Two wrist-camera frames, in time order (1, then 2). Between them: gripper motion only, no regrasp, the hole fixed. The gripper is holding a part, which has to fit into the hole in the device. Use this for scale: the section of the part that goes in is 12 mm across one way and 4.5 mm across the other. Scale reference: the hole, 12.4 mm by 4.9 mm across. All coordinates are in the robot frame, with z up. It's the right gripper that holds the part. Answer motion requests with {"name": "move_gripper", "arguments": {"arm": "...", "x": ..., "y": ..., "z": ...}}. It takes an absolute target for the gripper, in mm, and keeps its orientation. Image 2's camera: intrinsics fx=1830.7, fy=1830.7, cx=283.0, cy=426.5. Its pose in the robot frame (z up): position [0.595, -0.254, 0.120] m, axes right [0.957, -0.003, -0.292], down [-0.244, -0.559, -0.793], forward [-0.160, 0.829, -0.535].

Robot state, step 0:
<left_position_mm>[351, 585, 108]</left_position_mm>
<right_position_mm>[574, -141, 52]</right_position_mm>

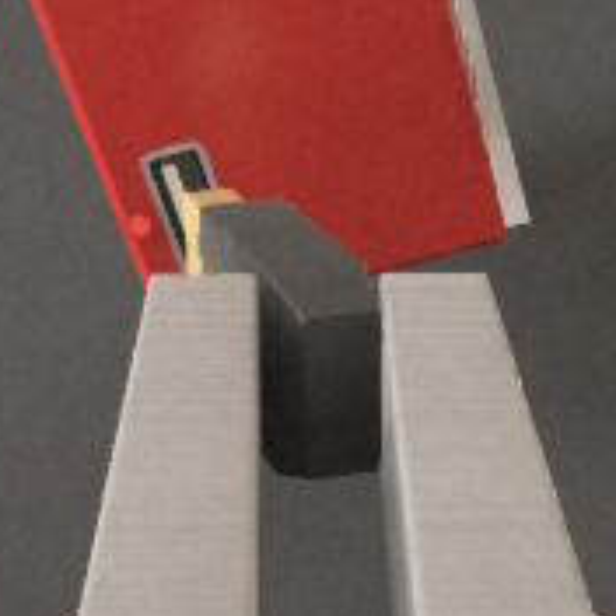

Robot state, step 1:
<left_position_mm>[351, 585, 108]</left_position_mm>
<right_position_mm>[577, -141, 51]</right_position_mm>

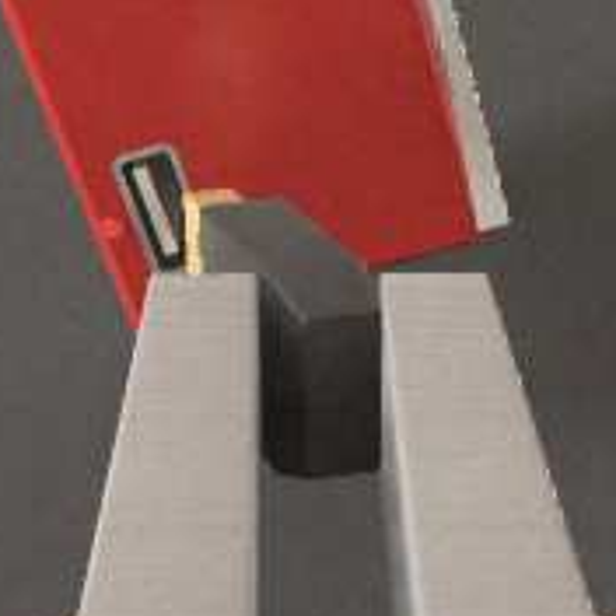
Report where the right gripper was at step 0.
[574, -141, 52]

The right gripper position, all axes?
[577, -141, 51]

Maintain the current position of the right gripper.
{"name": "move_gripper", "arguments": {"arm": "right", "x": 577, "y": -141, "z": 51}}
